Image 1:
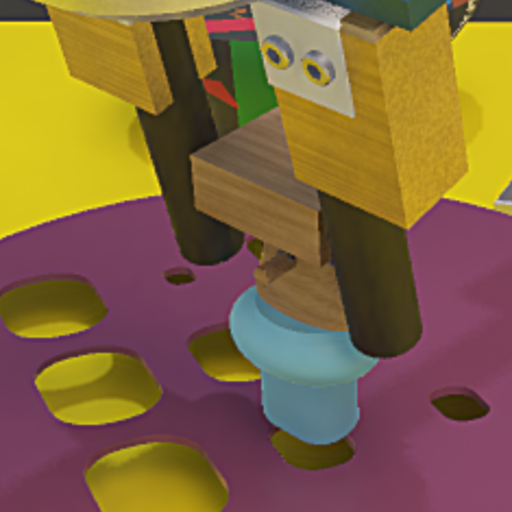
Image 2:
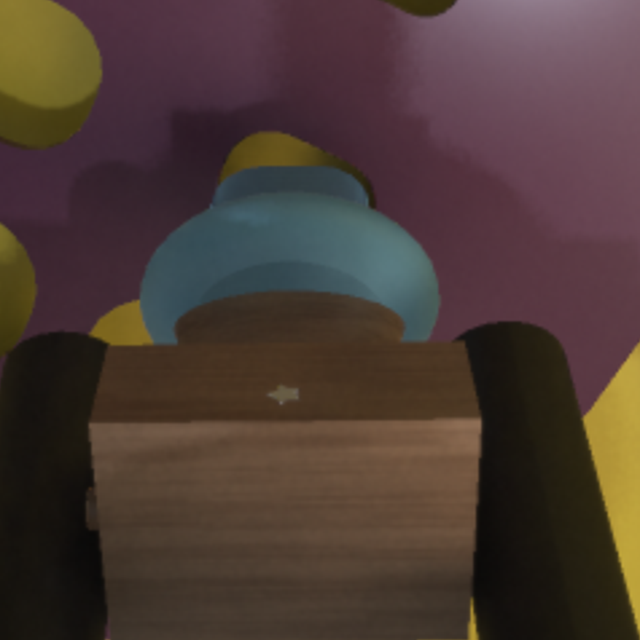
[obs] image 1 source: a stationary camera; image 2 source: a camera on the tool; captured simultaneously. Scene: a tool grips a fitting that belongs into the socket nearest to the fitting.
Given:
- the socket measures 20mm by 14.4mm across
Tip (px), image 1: (310, 415)
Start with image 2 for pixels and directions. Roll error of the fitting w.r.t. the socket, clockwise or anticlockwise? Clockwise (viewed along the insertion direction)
Anticlockwise
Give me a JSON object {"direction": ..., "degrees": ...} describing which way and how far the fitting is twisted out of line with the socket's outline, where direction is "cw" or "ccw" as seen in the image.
{"direction": "ccw", "degrees": 25}
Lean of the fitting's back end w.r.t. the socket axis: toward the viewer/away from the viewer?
Away
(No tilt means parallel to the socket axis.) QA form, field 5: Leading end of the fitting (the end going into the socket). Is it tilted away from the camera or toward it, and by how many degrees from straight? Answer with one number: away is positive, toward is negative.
-4°
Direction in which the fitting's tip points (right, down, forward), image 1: [0.07, 0.85, 0.53]
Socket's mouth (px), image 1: (311, 441)
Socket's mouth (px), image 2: (295, 198)
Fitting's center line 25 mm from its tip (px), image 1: (305, 312)
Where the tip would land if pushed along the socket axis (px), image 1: (311, 441)
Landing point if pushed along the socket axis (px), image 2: (295, 198)
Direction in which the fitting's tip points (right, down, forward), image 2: [0.00, -0.43, 0.90]
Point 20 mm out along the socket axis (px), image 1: (306, 353)
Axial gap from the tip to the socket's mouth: 6 mm
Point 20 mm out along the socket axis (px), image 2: (276, 258)
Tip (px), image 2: (290, 214)
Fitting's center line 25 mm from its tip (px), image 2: (289, 319)
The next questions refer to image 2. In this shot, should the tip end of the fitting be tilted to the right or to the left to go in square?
It should be tilted to the right.
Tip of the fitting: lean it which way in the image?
Right
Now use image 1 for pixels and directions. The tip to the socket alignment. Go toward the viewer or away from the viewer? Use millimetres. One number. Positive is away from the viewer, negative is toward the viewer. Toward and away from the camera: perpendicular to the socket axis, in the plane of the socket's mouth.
0
